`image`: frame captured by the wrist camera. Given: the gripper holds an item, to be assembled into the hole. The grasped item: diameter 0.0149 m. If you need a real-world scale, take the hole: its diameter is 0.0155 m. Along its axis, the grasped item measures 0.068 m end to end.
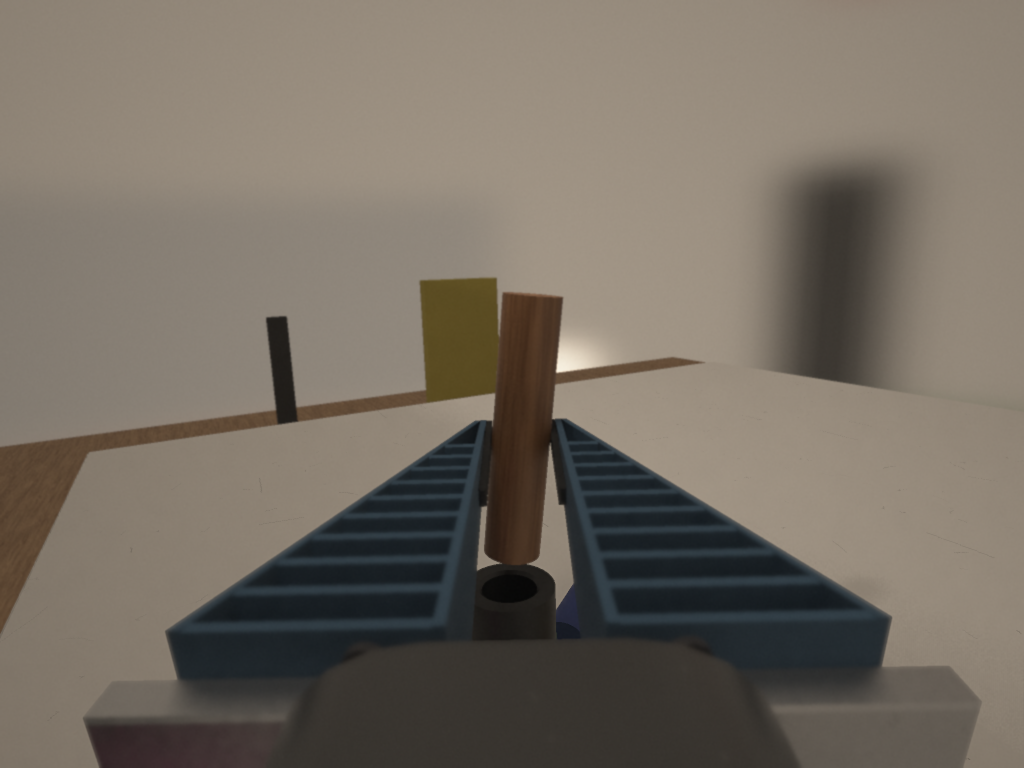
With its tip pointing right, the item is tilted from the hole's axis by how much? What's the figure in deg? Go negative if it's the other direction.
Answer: -6.0

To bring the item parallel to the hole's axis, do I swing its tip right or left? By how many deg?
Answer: right, 6.0°

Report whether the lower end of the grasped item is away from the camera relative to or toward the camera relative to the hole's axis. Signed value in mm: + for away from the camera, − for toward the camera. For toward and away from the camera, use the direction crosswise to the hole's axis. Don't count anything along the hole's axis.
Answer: -4

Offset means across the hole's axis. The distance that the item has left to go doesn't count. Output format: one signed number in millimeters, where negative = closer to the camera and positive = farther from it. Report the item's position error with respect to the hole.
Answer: -4

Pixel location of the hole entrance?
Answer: [509, 585]

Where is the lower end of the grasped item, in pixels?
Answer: [511, 551]

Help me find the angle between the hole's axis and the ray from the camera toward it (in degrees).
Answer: 59.8°

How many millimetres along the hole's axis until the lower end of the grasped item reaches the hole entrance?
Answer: 12 mm

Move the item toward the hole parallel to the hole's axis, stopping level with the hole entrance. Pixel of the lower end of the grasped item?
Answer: [513, 593]
